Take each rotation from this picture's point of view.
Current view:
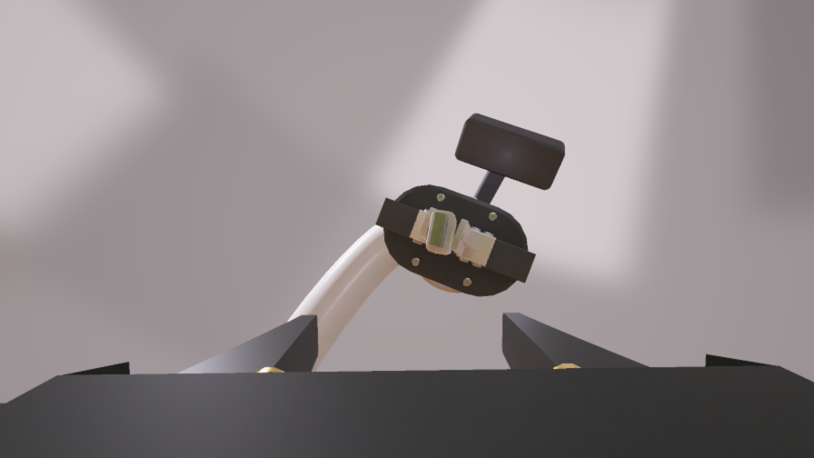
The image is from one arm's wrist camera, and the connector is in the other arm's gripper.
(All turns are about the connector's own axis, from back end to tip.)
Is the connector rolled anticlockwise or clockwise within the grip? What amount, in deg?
11° anticlockwise
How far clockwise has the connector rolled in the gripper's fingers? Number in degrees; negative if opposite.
-11
